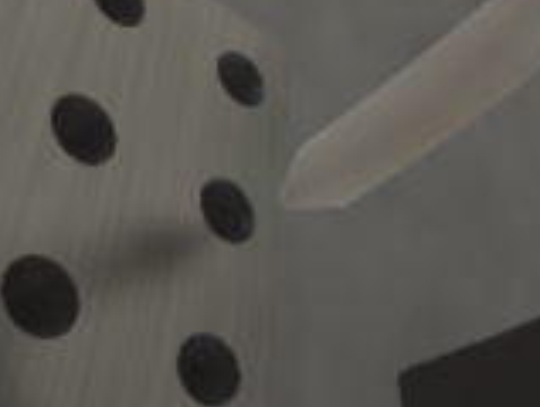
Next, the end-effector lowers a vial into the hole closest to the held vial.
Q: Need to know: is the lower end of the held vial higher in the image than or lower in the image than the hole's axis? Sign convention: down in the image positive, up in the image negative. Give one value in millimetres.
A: 3
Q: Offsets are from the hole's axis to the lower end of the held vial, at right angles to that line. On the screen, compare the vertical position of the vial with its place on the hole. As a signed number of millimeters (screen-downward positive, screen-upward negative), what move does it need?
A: -3 mm
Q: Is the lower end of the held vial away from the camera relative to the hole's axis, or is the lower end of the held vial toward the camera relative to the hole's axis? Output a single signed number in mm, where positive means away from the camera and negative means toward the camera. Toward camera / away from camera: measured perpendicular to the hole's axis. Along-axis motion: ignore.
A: 3
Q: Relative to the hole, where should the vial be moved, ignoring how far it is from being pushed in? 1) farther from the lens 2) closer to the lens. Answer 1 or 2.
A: 2
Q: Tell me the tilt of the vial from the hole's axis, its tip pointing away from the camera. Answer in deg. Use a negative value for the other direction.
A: 7.3
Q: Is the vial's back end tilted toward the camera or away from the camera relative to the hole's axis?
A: toward
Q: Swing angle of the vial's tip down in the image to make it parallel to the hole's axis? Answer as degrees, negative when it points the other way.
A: -5.8
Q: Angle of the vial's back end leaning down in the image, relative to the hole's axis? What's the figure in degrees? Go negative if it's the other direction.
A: -5.8
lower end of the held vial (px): (284, 201)
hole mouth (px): (227, 210)
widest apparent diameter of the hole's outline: 71 px
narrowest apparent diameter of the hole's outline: 48 px
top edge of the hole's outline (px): (211, 178)
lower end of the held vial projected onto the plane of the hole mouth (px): (243, 219)
